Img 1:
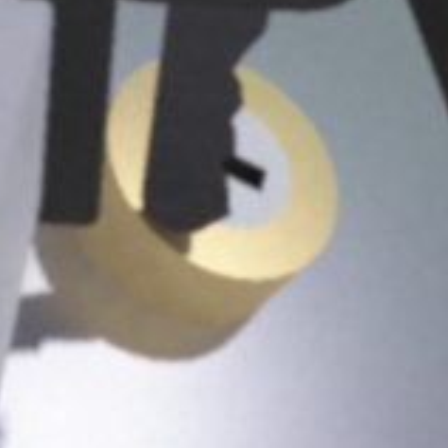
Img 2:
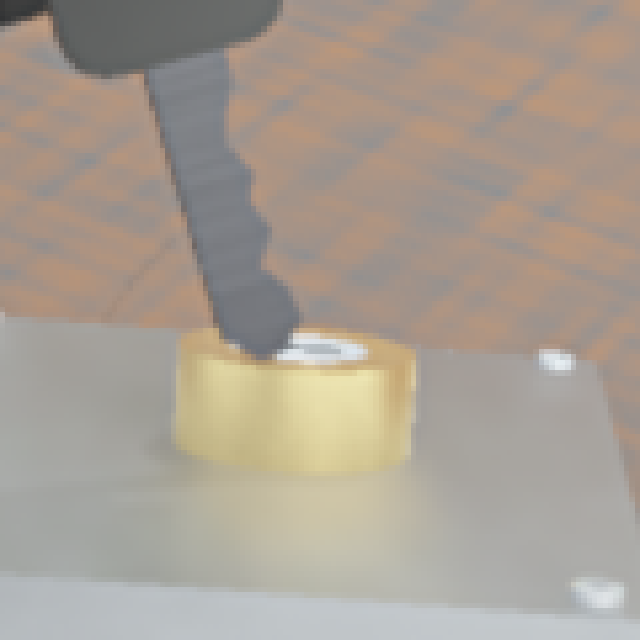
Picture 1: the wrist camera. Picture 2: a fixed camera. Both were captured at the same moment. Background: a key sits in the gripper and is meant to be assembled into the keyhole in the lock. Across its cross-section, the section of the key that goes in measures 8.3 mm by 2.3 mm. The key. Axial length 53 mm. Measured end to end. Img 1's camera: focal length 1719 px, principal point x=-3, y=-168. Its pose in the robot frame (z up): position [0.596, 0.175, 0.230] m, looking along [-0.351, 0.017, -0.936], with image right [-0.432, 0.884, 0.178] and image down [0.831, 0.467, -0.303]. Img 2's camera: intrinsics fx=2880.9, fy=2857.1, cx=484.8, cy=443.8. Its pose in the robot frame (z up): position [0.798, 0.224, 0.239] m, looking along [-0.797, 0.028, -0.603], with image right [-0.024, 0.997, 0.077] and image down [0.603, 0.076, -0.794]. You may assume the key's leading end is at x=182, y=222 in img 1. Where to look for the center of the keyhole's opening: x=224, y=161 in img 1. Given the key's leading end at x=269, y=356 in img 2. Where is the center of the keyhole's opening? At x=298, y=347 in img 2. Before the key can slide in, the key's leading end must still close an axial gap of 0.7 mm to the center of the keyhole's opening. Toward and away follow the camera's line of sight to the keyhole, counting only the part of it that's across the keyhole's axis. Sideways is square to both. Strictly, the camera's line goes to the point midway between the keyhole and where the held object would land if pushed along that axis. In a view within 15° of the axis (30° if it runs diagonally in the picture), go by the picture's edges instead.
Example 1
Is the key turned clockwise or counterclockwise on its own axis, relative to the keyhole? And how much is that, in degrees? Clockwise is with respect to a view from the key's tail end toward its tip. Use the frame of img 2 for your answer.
15° counterclockwise
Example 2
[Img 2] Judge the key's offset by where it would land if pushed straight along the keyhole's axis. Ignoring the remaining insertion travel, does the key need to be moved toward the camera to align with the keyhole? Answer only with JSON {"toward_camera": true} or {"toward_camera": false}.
{"toward_camera": false}
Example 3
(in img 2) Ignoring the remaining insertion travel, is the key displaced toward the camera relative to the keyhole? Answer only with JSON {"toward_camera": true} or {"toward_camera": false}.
{"toward_camera": true}
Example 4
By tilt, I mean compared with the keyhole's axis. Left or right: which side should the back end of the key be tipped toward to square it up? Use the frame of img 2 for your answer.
Right
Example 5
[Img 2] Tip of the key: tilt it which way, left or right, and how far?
20° to the left
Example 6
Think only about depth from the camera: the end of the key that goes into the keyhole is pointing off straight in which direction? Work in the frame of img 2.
Toward the camera
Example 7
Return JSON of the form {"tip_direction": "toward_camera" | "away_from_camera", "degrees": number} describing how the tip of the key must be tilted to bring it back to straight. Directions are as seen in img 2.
{"tip_direction": "away_from_camera", "degrees": 2}
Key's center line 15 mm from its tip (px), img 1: x=200, y=118
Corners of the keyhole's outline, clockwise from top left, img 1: x=187, y=129, x=267, y=171, x=261, y=193, x=180, y=151
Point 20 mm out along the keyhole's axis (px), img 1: x=321, y=52
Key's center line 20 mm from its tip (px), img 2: x=214, y=165
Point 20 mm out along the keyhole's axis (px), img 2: x=311, y=157
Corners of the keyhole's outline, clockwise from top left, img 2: x=256, y=342, x=341, y=348, x=340, y=353, x=254, y=347
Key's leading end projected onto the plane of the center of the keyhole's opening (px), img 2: x=269, y=362
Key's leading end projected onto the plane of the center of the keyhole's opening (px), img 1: x=179, y=225
